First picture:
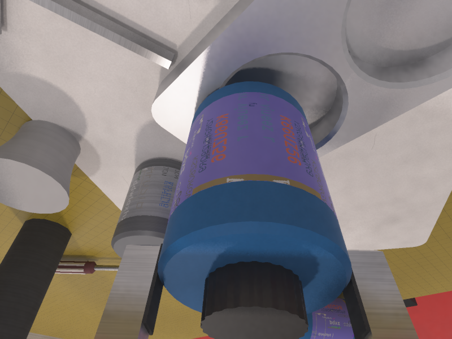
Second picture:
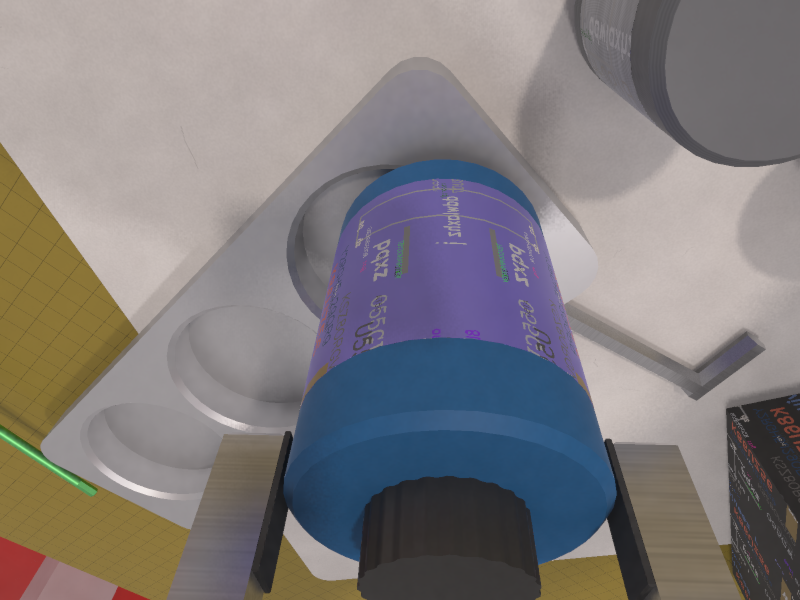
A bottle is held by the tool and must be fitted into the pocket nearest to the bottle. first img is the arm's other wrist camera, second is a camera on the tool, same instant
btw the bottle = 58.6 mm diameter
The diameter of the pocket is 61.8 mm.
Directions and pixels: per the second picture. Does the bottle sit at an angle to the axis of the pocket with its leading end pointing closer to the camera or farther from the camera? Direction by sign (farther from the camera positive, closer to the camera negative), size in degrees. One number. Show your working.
If it were straight, the bottle would be seen about 30° from end-on
It's seen about 36° from end-on
Its tail end leans 36 - 30 = 6° farther from the camera, so its leading end points closer to the camera
Answer: -6
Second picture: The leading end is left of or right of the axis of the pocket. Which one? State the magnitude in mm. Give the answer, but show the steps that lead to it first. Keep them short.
Leading end at (439, 248), pocket at (391, 266)
Gap along the axis ≈ 3.2 mm
Pushed straight in, it lands at (439, 242)
Its miss has a component of 46.7 px right
Scale that way ≈ 3.26 px/mm
Offset = 46.7 / 3.26 = 14.3 mm
Answer: Right, 14.3 mm
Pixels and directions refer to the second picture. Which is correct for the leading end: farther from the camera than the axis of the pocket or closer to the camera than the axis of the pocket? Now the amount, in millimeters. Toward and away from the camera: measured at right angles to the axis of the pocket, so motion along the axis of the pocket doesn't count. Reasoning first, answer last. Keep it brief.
The second picture: leading end at (439, 248), pocket at (391, 266)
The first picture: leading end at (248, 133), pocket at (278, 116)
Let g be the gap along the axis, d the offset away from the second picture's camera, and s the offset to the right in the second picture
s ≈ 14.3 mm
In the second picture it looks -7.0 mm out along the axis: 0.53 g + 0.85 d - 0.07 s = -7.0
In the first picture it looks 6.2 mm out along the axis: 0.62 g - 0.76 d - 0.19 s = 6.2
Solving: g = 3.2 mm, d = -9.1 mm
Answer: Closer, 9.1 mm
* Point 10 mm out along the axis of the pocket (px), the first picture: (280, 129)
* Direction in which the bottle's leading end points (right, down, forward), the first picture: [0.04, -0.67, 0.74]
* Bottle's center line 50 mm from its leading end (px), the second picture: (442, 380)
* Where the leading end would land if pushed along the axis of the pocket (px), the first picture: (248, 129)
